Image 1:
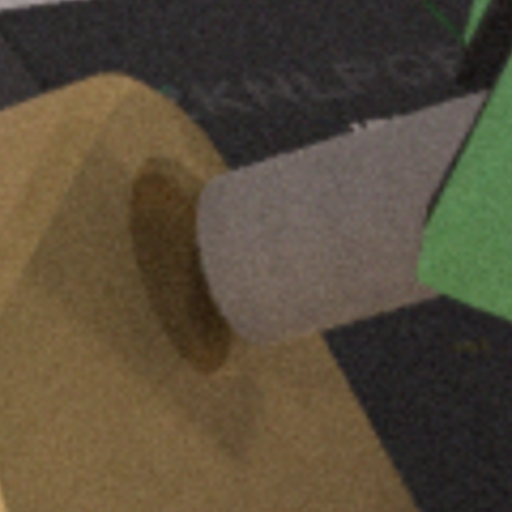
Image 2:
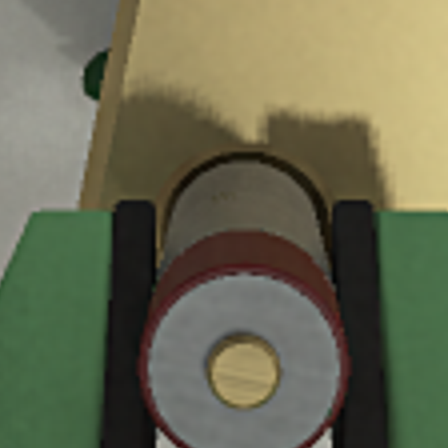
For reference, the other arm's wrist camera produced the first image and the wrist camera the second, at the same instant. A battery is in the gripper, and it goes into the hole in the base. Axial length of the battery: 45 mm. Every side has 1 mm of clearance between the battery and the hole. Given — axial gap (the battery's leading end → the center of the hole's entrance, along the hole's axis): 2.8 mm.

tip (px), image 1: (238, 262)
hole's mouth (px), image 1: (191, 268)
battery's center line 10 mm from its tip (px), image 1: (384, 217)
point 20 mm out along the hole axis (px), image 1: (488, 165)
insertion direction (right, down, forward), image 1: [-0.85, 0.34, 0.40]
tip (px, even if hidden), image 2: (244, 235)
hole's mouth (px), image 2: (245, 239)
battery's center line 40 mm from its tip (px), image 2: (244, 352)
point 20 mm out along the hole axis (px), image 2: (230, 288)
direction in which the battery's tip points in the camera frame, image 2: [0.00, -0.09, 1.00]
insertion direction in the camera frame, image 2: [0.05, -0.09, 0.99]
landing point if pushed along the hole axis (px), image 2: (245, 229)
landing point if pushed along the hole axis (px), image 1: (197, 276)
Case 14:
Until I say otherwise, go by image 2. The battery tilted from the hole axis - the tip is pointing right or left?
left
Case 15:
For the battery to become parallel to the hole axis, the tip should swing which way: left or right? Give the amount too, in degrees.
right, 3 degrees
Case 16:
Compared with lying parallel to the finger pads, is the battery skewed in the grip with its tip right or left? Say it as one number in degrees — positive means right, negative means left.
0
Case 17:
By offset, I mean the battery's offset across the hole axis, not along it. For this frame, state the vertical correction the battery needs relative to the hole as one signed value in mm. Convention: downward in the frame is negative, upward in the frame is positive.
-0.7 mm
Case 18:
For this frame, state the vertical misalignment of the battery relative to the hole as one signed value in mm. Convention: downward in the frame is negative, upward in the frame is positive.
+0.7 mm
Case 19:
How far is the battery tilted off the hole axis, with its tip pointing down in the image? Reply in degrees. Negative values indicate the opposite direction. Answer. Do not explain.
0
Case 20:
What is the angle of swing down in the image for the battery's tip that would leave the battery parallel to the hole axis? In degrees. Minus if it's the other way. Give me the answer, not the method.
0
